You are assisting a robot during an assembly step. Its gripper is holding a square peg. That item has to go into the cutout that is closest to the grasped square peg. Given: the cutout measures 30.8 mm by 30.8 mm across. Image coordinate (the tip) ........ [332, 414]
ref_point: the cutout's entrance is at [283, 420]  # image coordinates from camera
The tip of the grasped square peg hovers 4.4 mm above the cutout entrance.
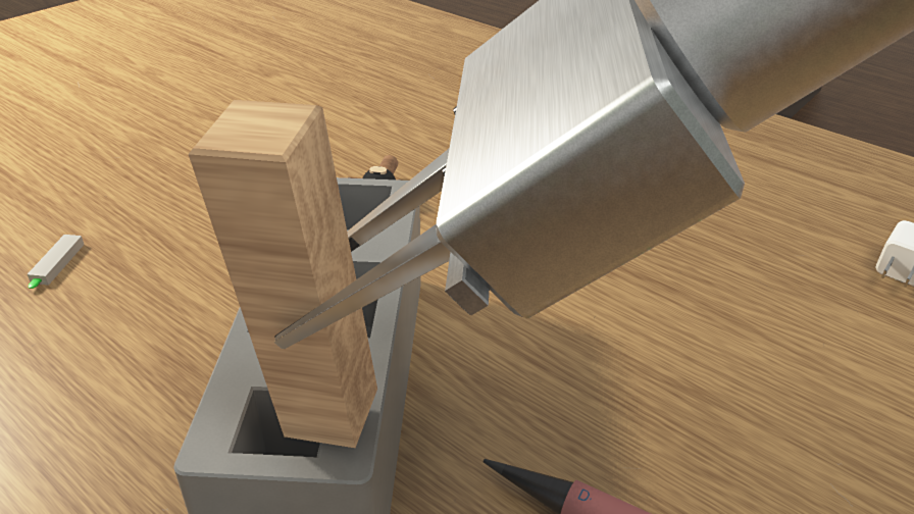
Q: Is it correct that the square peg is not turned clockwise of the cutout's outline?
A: No
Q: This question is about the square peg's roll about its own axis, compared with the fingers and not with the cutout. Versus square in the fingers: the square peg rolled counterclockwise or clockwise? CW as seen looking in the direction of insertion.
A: clockwise
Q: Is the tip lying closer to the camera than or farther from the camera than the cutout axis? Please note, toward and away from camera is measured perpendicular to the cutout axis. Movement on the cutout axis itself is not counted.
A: closer
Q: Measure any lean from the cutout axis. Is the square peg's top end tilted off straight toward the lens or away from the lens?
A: Toward the lens, 3 degrees.
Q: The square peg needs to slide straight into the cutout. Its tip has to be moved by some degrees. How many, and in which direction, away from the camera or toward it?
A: 3 degrees, toward the camera.
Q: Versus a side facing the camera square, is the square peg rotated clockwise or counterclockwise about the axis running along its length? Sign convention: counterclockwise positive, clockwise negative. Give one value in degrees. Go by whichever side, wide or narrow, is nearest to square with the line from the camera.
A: -31
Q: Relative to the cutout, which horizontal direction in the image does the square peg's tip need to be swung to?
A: Left
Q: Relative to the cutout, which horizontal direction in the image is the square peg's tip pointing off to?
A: Right
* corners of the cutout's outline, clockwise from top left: [253, 388], [331, 391], [316, 455], [231, 451]
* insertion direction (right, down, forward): [-0.02, 0.80, 0.60]
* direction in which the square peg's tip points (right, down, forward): [0.06, 0.75, 0.66]
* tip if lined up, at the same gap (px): [282, 412]
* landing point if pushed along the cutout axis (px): [333, 422]
